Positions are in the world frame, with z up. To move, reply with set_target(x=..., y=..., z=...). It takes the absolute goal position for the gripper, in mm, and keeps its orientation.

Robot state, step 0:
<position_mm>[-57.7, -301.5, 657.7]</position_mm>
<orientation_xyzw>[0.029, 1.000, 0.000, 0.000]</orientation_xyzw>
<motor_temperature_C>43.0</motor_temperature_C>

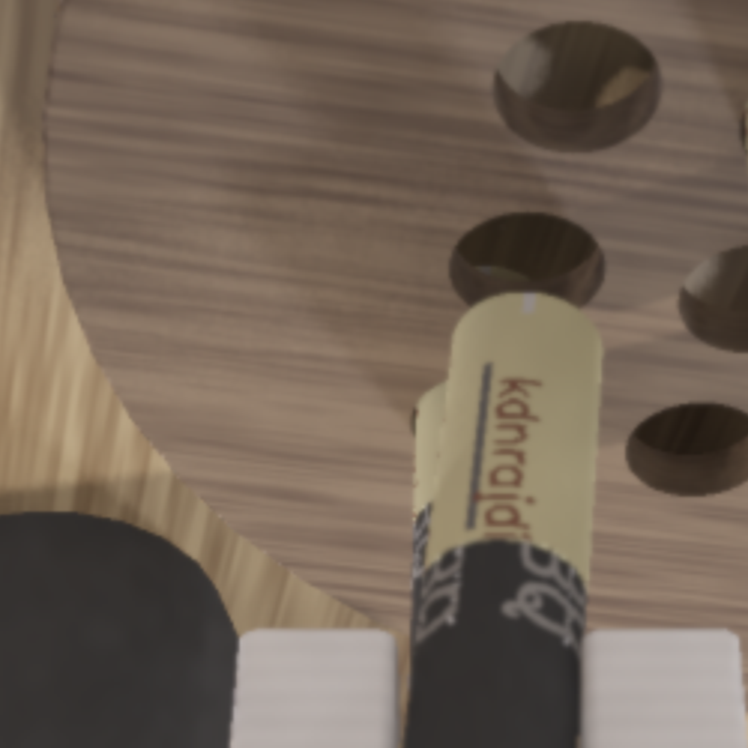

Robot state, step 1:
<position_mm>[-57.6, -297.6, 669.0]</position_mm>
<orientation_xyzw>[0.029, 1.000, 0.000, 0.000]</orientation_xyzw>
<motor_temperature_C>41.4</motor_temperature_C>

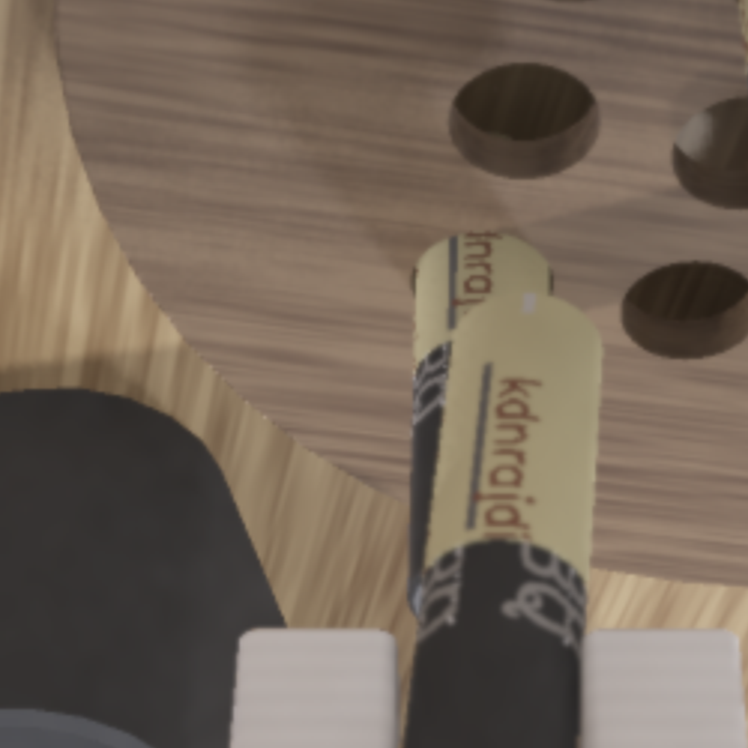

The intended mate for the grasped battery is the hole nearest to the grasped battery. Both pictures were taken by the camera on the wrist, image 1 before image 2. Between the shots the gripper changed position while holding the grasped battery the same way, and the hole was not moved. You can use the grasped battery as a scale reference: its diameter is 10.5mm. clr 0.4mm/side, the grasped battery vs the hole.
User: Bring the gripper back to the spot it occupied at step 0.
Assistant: set_target(x=-57.7, y=-301.5, z=657.7)
